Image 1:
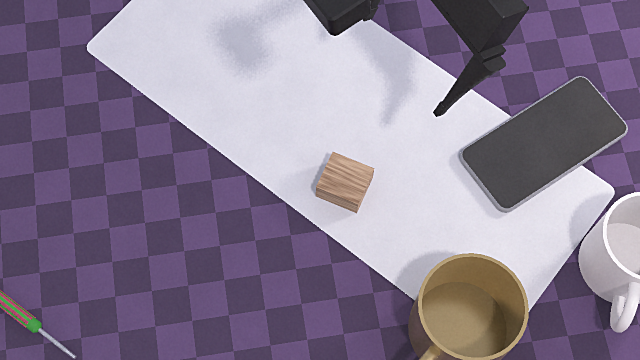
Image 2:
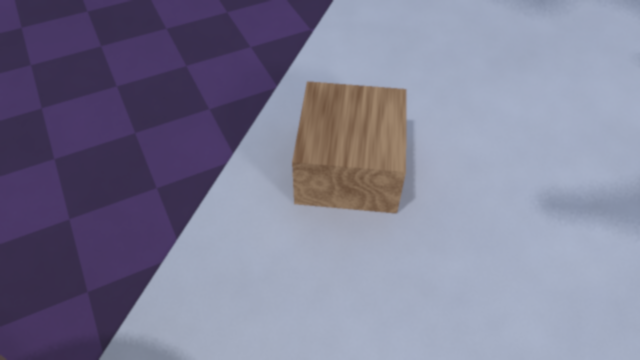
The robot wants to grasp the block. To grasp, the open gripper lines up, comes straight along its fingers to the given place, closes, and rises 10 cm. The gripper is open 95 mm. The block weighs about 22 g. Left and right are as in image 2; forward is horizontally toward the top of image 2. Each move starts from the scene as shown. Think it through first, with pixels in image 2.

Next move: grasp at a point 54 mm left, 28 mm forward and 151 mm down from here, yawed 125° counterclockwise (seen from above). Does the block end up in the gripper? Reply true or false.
Open fingertips: [227, 145] and [471, 160]
Their height above the table: 4 mm
Way in: clear.
The fingers overlap it by 22 mm from their tips.
Width at the pads: 37 mm
Once gripped, the pads press on it head-on.
Weight: about 22 g
Center of mass: [350, 145]
The pads can hold that.
Answer: true

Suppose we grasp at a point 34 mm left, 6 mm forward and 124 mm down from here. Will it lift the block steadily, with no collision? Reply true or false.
Open fingertips: [325, 247] and [489, 76]
Their height above the table: 31 mm
Way in: clear.
Between the pads: nothing. They close 7 mm short of it.
Answer: false
